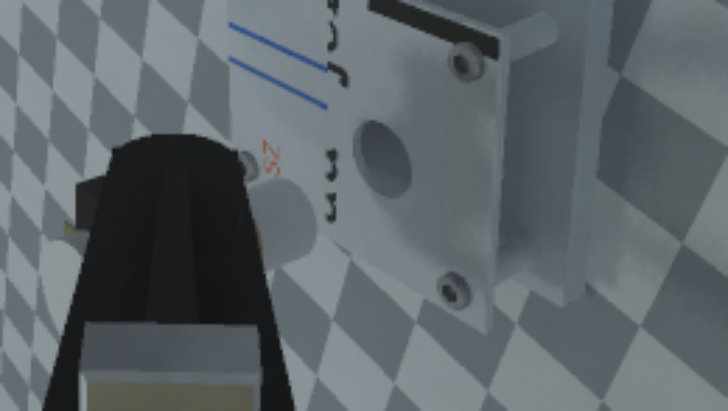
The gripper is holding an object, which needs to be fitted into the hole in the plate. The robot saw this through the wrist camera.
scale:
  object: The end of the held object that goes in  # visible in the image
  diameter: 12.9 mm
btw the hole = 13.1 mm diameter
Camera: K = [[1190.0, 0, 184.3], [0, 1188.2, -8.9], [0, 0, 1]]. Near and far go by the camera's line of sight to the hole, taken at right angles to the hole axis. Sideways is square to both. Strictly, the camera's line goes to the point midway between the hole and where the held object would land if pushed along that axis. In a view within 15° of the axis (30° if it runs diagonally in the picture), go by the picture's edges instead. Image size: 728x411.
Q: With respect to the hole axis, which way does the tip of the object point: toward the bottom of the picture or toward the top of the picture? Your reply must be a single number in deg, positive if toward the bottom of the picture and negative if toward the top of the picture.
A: +4

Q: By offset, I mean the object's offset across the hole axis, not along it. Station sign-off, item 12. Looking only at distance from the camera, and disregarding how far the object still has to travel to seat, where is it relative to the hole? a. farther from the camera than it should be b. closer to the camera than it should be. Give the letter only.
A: a

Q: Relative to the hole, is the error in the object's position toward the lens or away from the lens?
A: Away from the lens
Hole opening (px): (381, 159)
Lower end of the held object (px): (290, 216)
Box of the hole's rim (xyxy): [352, 120, 411, 198]
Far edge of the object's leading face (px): (269, 226)
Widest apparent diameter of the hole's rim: 83 px
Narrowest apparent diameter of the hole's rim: 52 px
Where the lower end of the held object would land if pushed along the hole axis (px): (368, 179)
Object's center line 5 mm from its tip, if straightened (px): (265, 228)
